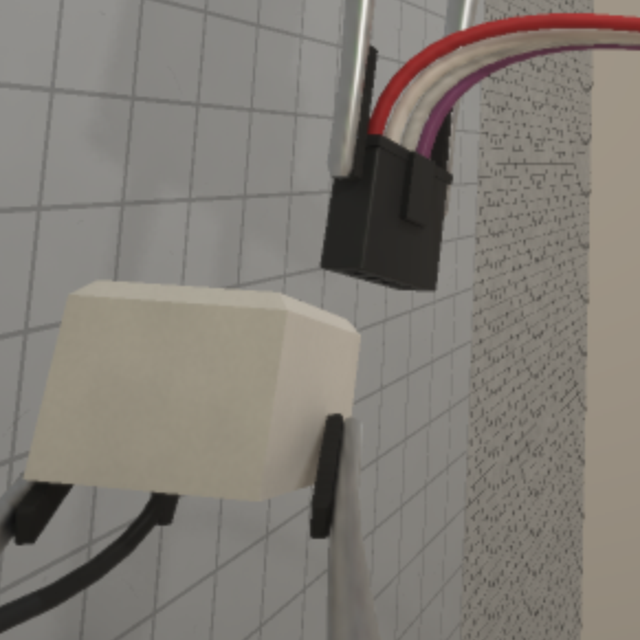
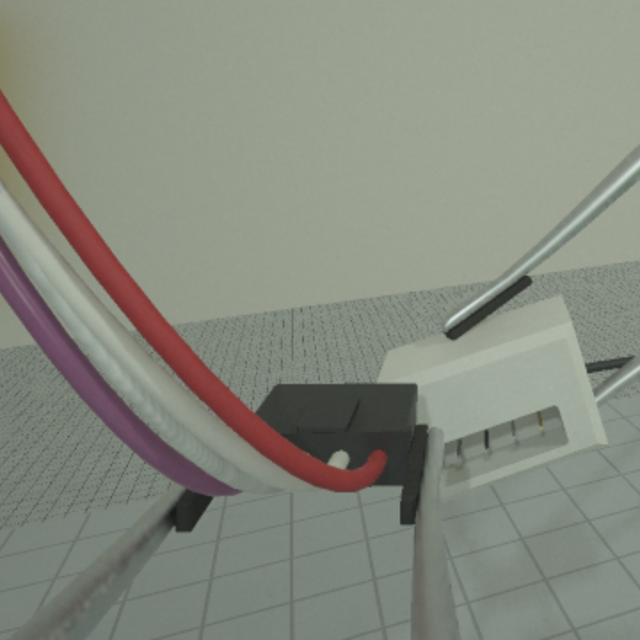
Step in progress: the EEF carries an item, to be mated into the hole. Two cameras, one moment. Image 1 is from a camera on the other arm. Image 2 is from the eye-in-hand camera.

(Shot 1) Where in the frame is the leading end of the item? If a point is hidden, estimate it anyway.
(381, 280)
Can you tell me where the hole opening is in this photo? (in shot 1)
(202, 299)
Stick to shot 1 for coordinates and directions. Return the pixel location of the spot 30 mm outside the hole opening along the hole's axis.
(238, 103)
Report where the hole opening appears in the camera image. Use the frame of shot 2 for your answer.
(500, 446)
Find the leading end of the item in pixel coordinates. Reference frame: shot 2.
(346, 405)
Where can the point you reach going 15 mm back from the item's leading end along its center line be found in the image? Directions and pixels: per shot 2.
(329, 440)
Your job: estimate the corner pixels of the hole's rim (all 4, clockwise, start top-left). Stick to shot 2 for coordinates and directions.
(430, 448), (557, 404), (569, 443), (442, 488)
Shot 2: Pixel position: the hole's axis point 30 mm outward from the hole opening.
(504, 533)
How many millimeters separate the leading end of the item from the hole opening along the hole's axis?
7.1 mm
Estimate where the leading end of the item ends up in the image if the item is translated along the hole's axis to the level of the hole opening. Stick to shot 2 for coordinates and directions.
(352, 389)
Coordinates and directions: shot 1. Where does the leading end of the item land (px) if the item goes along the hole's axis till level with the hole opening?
(376, 324)
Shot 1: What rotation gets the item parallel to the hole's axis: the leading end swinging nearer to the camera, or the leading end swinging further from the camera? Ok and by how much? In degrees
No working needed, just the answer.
1° nearer
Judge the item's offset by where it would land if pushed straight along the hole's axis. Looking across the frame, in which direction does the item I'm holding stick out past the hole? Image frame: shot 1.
To the right.
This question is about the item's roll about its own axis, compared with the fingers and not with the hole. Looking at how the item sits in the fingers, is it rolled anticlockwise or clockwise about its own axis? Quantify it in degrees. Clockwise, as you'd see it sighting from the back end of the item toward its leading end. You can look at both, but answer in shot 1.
0°
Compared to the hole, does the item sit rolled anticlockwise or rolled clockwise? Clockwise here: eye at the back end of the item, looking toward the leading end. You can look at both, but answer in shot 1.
clockwise
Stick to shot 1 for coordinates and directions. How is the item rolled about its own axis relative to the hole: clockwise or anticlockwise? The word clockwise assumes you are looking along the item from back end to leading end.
clockwise
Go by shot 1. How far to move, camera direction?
17.9 mm toward the camera.
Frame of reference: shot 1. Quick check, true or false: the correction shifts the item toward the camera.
True
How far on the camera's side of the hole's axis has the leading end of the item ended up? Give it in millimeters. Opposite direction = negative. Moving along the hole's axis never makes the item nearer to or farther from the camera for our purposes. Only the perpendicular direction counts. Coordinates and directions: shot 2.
8.0
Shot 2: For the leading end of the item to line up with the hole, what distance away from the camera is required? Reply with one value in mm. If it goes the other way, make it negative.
8.0
